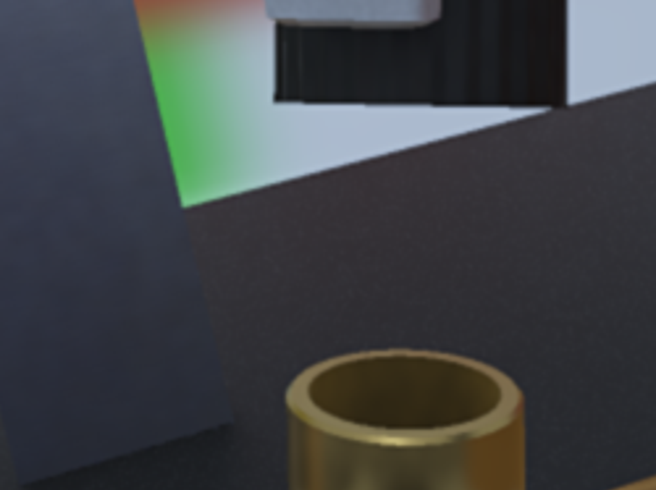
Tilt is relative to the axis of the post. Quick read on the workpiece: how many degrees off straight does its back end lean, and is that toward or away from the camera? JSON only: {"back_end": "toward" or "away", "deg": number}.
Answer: {"back_end": "away", "deg": 8}
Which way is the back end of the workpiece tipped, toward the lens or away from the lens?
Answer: Away from the lens
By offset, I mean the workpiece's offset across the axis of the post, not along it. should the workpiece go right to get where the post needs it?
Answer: no
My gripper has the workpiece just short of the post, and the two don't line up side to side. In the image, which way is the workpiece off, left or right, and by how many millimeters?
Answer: Right, 1.8 mm
